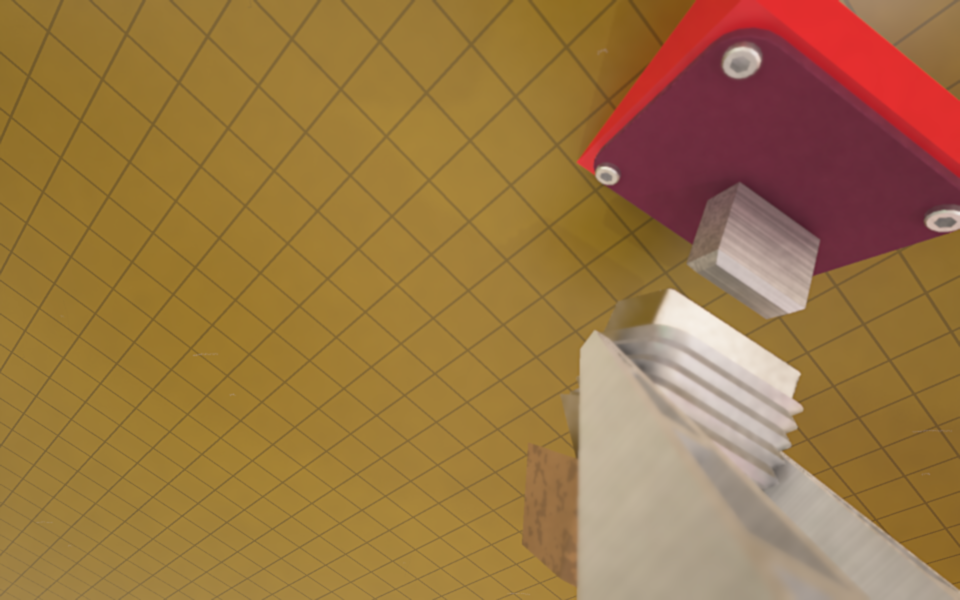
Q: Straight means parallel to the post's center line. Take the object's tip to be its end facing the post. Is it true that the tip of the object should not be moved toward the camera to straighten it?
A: Yes
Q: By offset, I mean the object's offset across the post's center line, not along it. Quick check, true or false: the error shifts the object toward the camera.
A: False
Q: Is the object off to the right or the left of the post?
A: It's off to the left.
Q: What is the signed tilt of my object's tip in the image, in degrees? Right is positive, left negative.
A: 4.4°
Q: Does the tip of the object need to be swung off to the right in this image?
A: No.
